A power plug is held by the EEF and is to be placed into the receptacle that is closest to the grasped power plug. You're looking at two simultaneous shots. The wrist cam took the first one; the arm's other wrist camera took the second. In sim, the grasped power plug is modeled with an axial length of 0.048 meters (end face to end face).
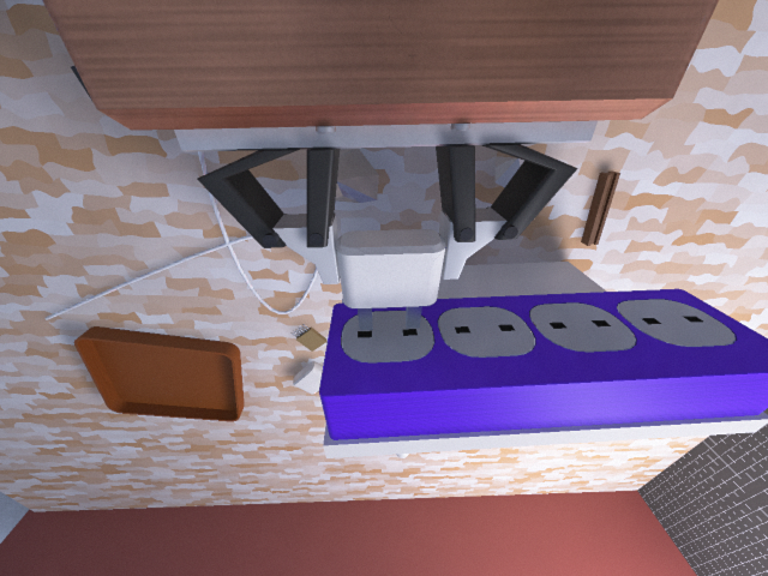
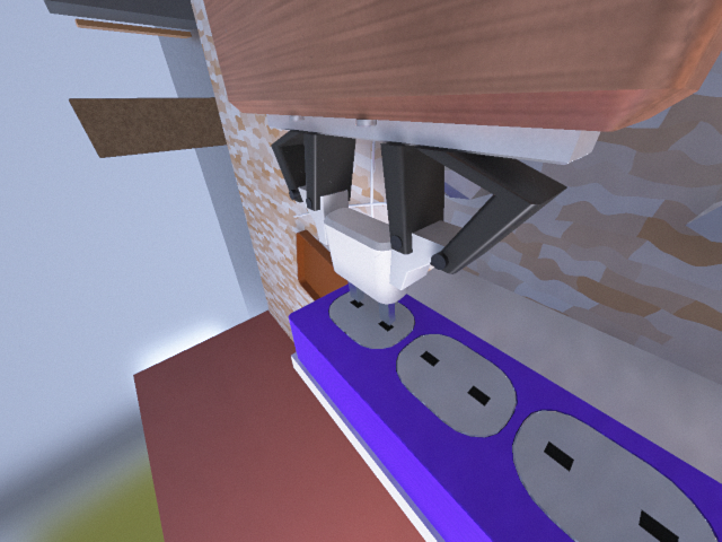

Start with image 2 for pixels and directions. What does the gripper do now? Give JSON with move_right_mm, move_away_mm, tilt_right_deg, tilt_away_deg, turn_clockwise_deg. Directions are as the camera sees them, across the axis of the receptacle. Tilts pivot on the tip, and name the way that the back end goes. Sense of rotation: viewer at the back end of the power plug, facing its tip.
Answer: {"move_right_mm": -0.5, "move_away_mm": 0.9, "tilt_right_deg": 5, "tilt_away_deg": 5, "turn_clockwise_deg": 0}
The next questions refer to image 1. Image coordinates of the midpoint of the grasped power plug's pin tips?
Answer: (389, 326)
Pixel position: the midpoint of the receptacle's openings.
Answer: (387, 333)
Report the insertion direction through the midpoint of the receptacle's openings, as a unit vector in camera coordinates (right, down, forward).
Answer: [0.02, 0.83, 0.55]
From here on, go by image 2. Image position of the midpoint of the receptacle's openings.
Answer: (370, 313)
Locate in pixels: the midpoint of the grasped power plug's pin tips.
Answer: (371, 308)
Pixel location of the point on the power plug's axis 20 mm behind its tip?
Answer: (368, 278)
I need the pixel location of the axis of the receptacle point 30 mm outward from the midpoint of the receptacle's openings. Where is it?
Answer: (371, 264)
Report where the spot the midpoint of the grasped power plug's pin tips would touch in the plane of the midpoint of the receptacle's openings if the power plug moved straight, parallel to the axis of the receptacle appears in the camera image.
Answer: (371, 315)
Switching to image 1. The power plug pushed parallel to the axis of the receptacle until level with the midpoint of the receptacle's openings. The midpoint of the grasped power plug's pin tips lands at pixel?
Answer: (389, 333)
